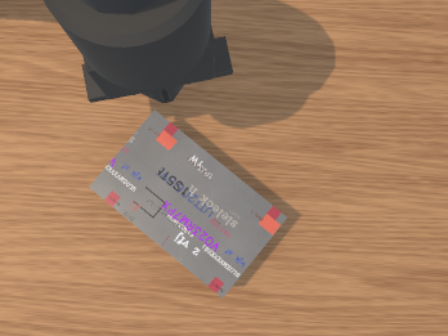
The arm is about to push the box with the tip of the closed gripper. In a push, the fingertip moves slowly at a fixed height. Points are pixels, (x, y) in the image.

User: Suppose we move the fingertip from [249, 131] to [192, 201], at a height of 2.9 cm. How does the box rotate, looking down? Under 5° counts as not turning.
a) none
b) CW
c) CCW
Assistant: a
